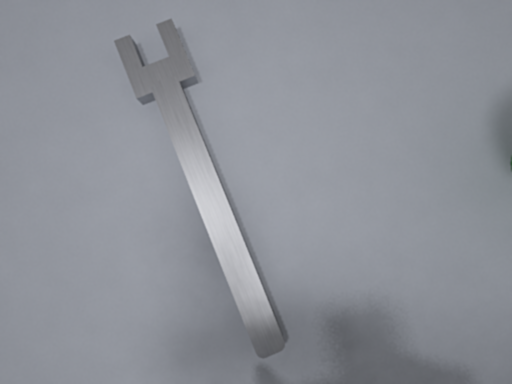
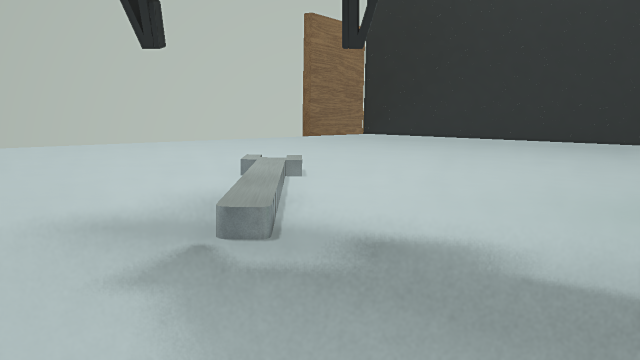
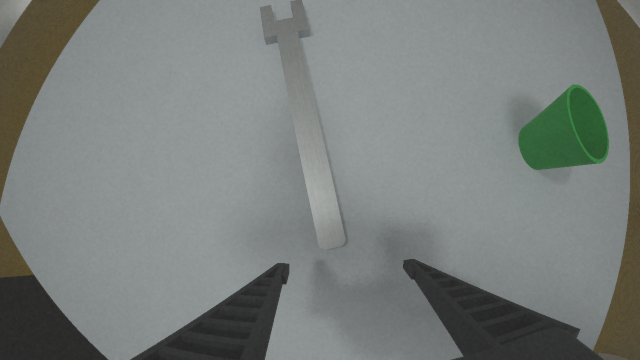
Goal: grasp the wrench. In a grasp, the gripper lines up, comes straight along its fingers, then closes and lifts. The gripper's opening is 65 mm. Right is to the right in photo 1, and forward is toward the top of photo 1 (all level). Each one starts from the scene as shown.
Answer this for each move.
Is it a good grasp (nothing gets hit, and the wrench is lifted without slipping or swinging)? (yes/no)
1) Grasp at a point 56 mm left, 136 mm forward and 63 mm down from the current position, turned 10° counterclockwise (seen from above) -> yes
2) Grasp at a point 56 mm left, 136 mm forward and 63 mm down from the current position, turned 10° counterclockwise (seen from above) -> yes
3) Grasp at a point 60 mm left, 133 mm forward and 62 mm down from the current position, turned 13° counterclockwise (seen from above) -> yes
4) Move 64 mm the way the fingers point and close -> no
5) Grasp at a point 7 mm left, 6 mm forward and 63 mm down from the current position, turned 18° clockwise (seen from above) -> no
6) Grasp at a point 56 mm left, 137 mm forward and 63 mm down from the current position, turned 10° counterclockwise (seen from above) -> yes
